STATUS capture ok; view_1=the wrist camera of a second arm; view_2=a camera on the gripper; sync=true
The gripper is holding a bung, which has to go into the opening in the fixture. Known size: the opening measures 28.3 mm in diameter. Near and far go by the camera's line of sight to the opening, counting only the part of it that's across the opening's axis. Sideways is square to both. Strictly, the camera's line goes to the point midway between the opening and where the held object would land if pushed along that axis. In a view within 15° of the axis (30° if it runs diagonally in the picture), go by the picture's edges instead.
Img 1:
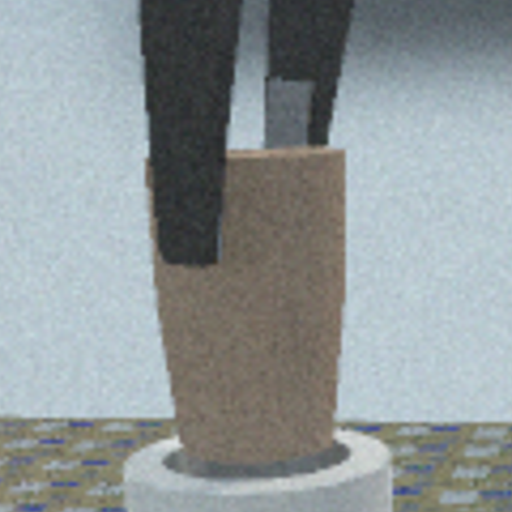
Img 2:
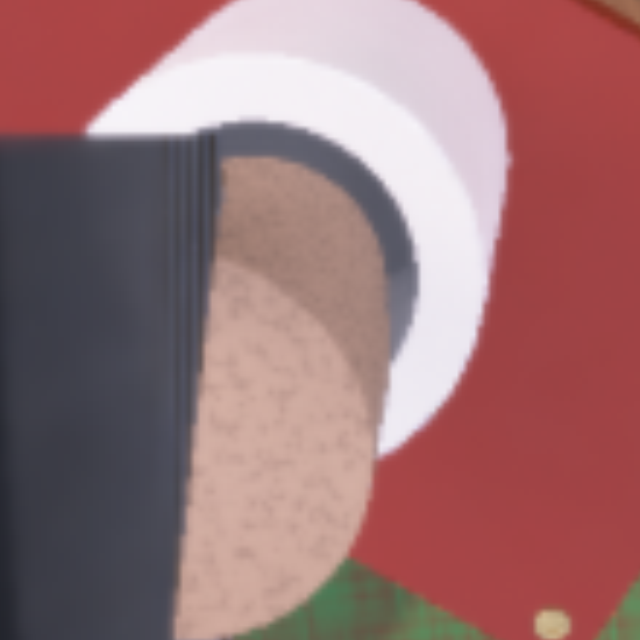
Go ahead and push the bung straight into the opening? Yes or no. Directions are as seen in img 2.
Yes. It's lined up and straight, so guide it straight in.
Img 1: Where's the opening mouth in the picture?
x=257, y=455
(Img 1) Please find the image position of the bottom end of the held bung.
x=257, y=444
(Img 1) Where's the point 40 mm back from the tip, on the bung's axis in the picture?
x=245, y=171
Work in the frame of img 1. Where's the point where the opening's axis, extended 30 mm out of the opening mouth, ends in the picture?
x=247, y=253
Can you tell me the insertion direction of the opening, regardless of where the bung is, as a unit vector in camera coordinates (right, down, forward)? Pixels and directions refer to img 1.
[0.01, 0.98, 0.20]
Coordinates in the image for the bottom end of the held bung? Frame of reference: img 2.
x=257, y=282
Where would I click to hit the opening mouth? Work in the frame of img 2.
x=259, y=276
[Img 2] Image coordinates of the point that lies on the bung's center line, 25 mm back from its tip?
x=207, y=371
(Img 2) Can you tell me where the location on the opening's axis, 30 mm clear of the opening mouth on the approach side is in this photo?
x=197, y=384
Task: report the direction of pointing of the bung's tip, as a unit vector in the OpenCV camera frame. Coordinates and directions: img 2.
[0.10, -0.15, 0.98]
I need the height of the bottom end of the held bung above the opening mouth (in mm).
1.8 mm
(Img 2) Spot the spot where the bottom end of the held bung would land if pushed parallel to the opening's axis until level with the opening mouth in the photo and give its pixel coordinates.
x=260, y=276
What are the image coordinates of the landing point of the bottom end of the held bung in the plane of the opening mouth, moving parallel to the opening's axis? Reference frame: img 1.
x=258, y=455
